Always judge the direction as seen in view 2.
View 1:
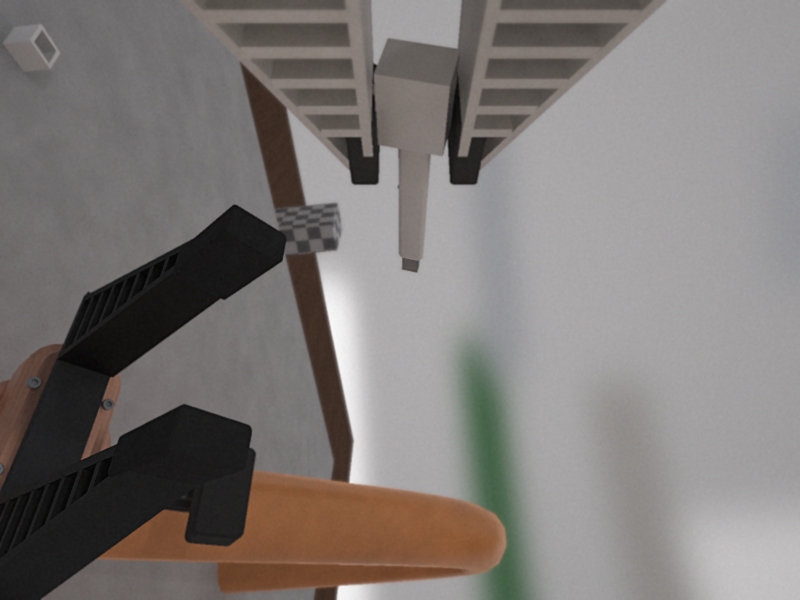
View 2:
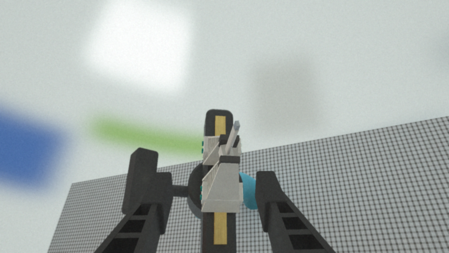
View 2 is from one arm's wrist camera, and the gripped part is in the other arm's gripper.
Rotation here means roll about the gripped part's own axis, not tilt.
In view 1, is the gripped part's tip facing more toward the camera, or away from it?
Away

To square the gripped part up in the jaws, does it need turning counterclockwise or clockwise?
Clockwise

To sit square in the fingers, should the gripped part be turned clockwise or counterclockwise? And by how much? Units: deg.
Clockwise, 13 degrees
